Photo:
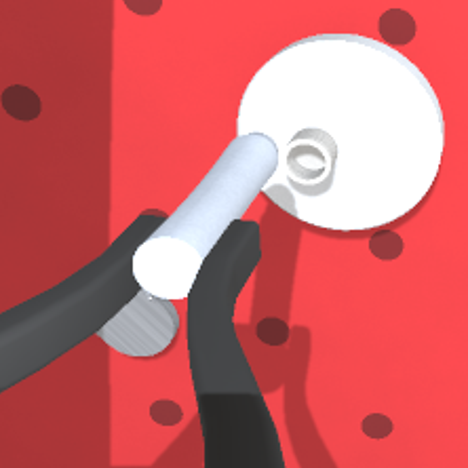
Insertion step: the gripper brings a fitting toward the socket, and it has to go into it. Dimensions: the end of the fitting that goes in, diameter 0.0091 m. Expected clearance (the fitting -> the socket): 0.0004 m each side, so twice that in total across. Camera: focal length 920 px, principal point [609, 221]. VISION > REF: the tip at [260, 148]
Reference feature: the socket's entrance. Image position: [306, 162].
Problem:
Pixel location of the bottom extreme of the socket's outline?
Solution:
[308, 179]

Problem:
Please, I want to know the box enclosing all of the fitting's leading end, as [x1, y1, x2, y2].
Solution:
[245, 134, 275, 161]

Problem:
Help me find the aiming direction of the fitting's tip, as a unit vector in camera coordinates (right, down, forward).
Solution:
[-0.12, -0.37, 0.92]

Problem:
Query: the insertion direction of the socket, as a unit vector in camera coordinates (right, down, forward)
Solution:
[-0.08, -0.40, 0.91]

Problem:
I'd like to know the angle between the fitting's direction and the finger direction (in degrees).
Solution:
3.0 deg

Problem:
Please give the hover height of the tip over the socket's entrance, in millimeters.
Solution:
23.9 mm

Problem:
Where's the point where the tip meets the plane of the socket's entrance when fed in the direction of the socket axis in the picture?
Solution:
[284, 117]

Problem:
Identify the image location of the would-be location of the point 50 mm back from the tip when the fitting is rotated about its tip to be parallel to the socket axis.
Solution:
[188, 237]

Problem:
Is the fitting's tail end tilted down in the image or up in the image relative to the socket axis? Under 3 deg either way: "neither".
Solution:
neither

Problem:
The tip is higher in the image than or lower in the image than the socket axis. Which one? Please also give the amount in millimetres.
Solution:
higher, 12.3 mm

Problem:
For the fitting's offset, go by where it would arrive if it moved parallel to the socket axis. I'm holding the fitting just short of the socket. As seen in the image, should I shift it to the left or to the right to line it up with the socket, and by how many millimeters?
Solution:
To the right, 3.9 mm

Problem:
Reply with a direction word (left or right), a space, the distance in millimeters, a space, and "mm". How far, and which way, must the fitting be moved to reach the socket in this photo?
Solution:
right 3.9 mm
